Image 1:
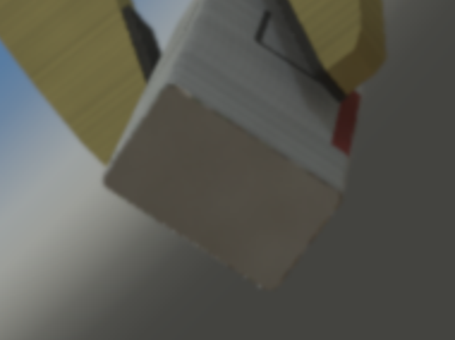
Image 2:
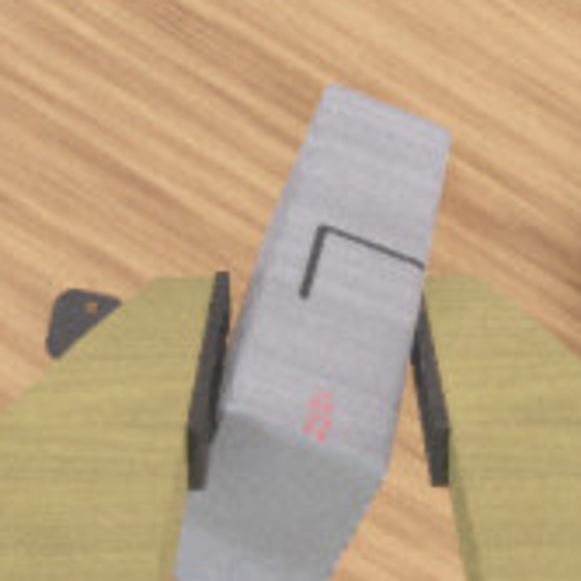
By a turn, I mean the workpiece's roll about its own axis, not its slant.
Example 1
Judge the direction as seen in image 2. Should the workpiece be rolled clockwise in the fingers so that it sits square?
no
